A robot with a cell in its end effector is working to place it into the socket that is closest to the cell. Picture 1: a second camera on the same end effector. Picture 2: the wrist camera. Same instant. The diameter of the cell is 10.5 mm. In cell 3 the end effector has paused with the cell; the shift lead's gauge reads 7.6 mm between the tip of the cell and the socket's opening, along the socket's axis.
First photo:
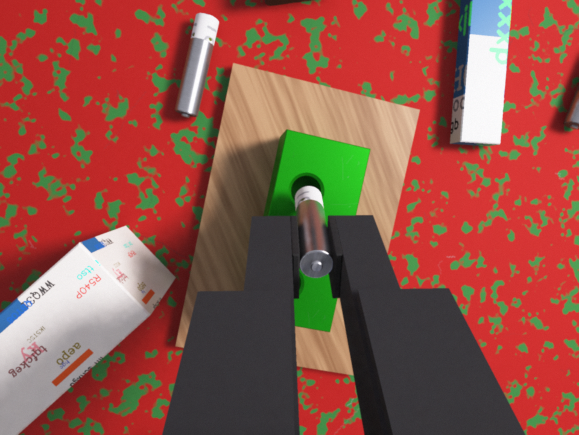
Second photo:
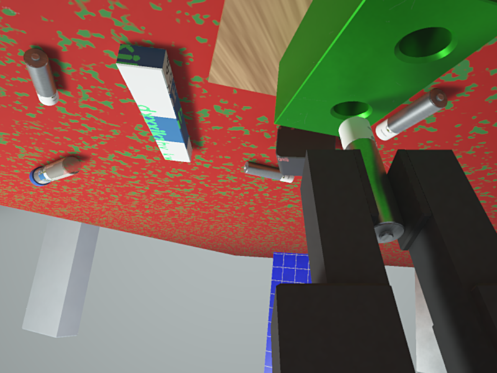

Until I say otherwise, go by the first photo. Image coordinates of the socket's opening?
(306,190)
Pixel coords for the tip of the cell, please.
(308,197)
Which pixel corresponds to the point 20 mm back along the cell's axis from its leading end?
(311,224)
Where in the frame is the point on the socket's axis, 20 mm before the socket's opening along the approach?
(315,191)
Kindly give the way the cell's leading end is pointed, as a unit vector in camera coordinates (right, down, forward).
[-0.02, -0.50, 0.86]
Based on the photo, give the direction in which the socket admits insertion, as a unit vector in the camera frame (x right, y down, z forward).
[-0.12, -0.07, 0.99]
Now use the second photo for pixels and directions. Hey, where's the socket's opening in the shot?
(350,111)
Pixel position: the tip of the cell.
(354,127)
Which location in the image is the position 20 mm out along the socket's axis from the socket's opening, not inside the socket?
(349,163)
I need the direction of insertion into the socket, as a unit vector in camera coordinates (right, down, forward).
[0.10, -0.96, 0.25]
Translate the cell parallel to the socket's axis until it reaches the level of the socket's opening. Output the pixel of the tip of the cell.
(354,108)
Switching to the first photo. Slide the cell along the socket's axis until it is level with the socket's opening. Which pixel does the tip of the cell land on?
(305,197)
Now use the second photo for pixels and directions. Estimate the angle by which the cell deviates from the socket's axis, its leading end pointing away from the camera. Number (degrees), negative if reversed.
+24
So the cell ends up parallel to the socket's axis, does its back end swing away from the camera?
Yes
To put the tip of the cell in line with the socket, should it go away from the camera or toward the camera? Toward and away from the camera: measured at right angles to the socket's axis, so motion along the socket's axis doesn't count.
Away
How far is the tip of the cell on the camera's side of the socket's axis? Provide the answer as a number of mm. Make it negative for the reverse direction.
+2.4
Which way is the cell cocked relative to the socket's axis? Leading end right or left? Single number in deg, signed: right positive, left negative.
-11
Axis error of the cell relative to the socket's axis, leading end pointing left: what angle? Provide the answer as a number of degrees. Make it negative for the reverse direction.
+11
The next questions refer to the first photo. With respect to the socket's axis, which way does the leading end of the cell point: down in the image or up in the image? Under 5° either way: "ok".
Up
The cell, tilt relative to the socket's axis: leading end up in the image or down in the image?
Up
